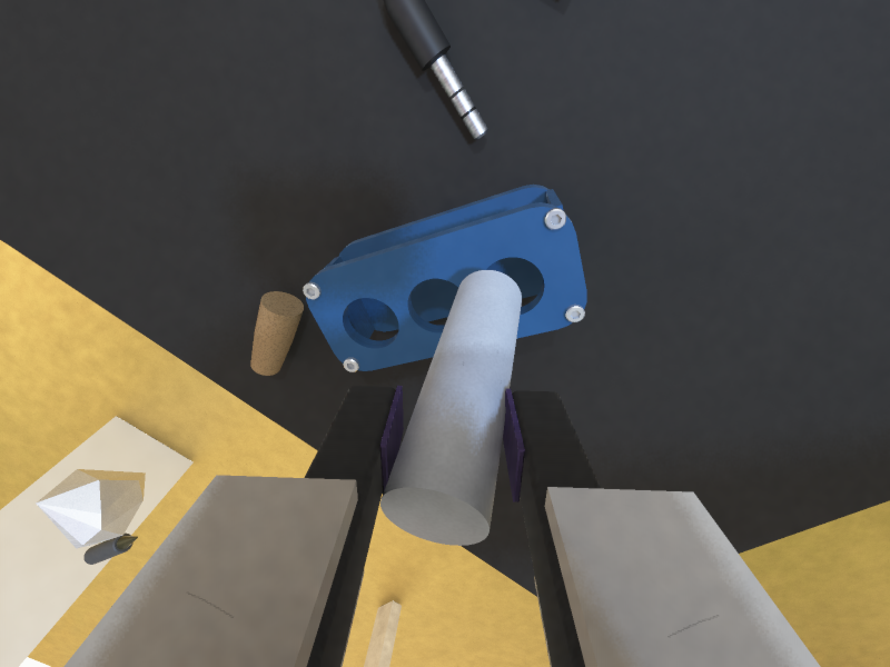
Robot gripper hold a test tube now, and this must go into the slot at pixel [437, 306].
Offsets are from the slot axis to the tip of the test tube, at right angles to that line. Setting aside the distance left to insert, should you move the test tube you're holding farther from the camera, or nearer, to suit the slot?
Farther
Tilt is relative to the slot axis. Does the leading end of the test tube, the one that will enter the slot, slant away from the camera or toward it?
toward
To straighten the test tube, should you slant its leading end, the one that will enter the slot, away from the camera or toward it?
away
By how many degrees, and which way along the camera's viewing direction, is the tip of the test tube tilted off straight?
10.3° toward the camera
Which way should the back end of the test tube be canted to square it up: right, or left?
It should be canted right.
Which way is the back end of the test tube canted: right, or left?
It's canted left.
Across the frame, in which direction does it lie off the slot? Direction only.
right
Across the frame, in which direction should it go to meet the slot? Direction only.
left
